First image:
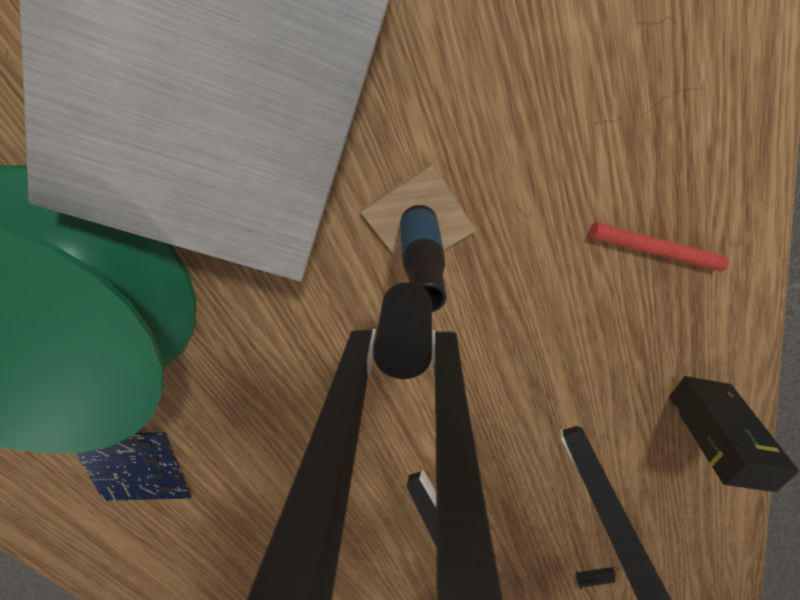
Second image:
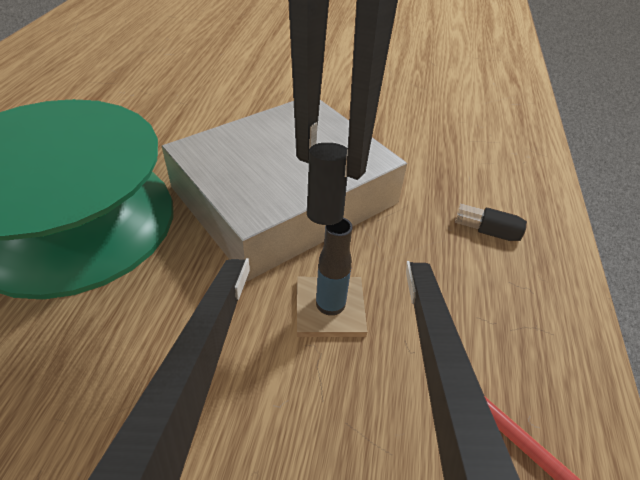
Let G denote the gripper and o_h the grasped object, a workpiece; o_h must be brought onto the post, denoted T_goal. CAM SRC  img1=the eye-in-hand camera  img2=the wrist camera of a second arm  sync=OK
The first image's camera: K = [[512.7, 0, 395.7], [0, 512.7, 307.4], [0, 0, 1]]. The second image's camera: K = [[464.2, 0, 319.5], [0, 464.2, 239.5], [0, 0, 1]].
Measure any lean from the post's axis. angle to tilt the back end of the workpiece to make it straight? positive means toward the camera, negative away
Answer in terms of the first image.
-8°
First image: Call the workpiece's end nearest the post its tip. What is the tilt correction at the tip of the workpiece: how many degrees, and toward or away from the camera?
8° toward the camera
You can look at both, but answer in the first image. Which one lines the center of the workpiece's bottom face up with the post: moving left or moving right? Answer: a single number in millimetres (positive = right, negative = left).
7.2
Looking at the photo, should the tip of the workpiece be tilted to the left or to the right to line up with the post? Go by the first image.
To the left.
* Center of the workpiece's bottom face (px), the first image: (407, 304)
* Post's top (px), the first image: (428, 298)
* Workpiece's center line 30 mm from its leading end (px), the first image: (402, 354)
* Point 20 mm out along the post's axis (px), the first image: (433, 336)
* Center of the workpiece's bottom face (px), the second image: (325, 214)
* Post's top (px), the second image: (339, 225)
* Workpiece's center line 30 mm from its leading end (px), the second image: (329, 152)
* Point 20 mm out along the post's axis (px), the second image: (342, 190)
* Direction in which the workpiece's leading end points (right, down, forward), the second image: [-0.05, 0.79, 0.61]
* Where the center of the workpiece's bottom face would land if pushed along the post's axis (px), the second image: (324, 219)
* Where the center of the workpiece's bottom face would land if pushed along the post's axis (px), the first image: (406, 299)
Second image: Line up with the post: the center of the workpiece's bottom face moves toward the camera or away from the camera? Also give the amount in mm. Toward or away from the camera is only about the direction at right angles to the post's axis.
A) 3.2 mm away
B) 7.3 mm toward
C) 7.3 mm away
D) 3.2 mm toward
D
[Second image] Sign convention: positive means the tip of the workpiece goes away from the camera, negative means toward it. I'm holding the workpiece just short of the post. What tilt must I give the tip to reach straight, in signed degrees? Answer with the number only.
9
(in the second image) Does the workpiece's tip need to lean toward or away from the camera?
It needs to lean away from the camera.
